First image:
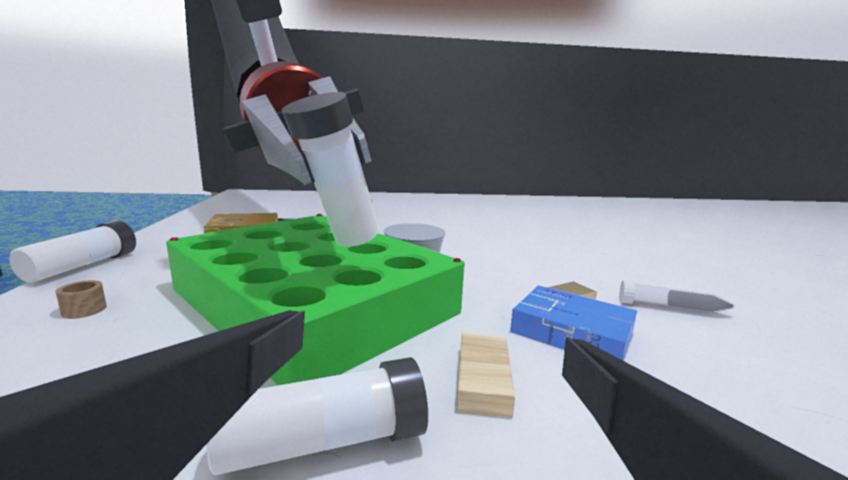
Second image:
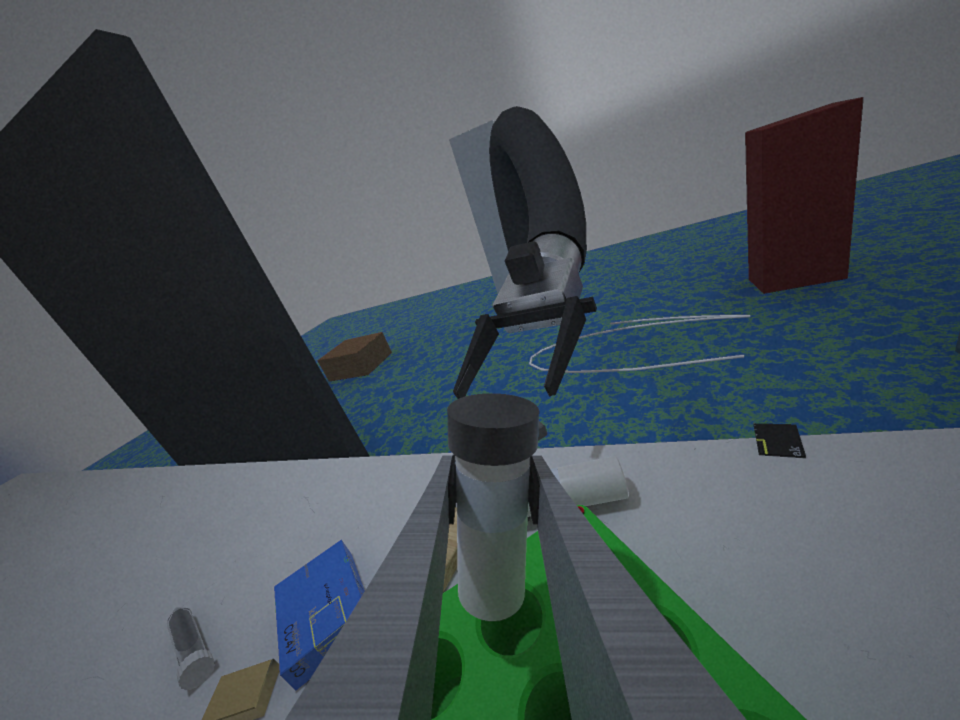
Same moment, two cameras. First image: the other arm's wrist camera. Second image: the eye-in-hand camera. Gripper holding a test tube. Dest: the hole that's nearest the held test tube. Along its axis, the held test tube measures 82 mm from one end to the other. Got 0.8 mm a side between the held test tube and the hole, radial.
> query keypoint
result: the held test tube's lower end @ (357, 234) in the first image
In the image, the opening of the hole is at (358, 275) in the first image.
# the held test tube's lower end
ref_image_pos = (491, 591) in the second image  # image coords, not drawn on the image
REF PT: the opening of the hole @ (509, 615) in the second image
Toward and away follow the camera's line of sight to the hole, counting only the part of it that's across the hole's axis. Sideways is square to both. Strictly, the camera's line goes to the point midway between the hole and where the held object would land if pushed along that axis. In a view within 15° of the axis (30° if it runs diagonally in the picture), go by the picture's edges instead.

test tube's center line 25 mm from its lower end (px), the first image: (346, 199)
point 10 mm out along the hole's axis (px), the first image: (357, 260)
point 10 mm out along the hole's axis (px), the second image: (503, 602)
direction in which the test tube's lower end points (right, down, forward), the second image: [0.00, 0.97, 0.25]
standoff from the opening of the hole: 25 mm
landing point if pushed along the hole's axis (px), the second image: (508, 626)
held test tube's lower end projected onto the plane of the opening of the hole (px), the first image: (357, 272)
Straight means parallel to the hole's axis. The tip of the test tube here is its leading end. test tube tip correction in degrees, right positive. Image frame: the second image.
20.8
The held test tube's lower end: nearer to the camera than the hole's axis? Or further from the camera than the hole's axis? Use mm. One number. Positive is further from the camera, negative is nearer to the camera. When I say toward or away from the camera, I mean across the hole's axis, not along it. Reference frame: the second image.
-4
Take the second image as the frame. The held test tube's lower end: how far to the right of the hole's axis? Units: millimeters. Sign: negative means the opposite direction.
-3
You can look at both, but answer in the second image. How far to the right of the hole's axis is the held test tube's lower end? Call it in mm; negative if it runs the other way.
-3
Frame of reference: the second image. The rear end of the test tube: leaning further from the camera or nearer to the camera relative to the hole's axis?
further
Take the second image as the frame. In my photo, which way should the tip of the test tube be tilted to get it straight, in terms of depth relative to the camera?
Away from the camera
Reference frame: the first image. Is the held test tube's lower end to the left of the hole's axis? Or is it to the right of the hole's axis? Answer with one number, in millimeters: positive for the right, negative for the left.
0
